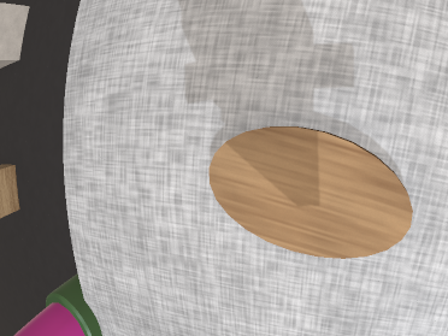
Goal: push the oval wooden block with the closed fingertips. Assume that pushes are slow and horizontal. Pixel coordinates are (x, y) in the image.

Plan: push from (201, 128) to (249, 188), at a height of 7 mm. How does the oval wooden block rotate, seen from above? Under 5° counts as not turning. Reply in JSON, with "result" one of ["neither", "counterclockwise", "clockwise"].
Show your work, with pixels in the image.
In the image, it goes mostly down.
The center of mass is at (308, 192).
The push's line passes left of the center of mass.
Pushing down, left of the center of mass, turns it counterclockwise.
Answer: {"result": "counterclockwise"}
